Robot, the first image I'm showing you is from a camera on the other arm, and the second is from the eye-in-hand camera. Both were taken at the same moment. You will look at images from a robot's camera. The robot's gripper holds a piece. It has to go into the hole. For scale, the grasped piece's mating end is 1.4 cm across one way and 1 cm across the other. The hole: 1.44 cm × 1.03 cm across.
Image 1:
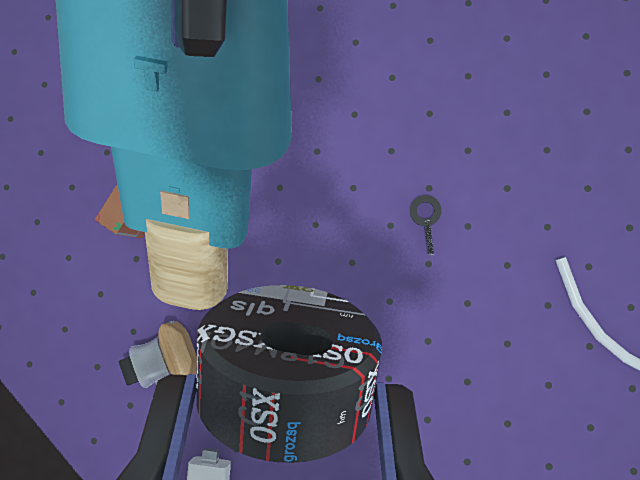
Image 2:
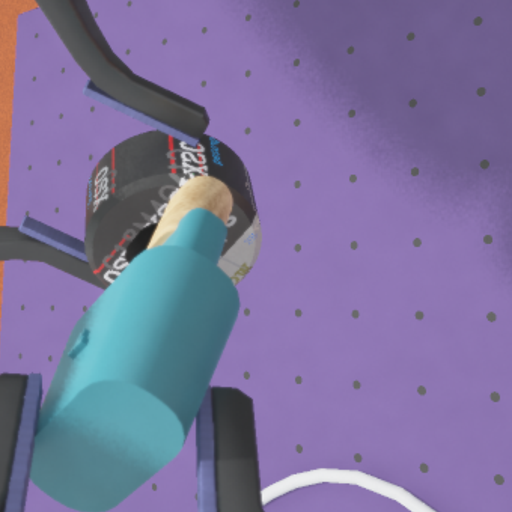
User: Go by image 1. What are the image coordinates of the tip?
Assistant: [189, 287]

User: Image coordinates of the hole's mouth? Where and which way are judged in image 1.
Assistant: [296, 337]

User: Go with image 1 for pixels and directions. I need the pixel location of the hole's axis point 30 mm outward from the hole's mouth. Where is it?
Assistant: [311, 194]

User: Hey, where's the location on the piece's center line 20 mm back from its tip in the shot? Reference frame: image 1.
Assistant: [185, 205]

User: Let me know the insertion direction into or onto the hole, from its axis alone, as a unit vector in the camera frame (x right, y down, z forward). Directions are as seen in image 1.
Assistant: [-0.10, 0.91, 0.40]

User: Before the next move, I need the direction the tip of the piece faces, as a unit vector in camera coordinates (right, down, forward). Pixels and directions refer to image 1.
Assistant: [-0.12, 0.73, 0.67]

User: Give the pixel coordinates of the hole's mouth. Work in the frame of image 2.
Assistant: [155, 247]

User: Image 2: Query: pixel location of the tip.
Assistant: [200, 204]

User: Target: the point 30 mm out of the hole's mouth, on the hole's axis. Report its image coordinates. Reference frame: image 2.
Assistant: [162, 359]

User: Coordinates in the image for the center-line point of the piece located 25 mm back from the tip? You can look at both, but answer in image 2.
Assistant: [168, 283]

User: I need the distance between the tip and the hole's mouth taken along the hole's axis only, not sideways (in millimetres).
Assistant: 10 mm

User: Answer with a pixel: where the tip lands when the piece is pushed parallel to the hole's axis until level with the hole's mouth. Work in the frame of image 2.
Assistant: [196, 173]

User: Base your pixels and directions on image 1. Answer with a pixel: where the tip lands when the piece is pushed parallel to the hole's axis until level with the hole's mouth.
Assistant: [189, 331]

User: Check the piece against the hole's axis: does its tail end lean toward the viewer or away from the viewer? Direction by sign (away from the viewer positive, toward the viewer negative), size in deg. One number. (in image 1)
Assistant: -19

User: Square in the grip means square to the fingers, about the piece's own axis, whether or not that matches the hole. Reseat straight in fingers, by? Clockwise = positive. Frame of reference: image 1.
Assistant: -30°

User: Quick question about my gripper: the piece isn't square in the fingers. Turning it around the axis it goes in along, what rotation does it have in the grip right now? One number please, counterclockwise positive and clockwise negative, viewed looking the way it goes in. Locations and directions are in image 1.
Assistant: -30°

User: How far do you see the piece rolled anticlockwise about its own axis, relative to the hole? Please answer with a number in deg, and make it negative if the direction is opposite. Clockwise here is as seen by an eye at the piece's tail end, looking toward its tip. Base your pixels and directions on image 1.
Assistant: -1

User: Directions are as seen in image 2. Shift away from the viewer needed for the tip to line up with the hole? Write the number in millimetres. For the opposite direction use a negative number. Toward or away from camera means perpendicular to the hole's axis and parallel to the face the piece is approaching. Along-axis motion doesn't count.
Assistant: +18

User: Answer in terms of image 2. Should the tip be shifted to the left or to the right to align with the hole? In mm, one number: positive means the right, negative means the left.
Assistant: -10

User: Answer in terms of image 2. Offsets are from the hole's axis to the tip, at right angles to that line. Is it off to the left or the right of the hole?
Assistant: right
